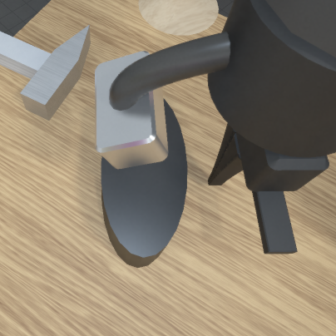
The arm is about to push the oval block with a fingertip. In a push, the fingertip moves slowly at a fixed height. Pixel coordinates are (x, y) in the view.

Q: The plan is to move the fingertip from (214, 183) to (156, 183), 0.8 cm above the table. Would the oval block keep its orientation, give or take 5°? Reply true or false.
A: true
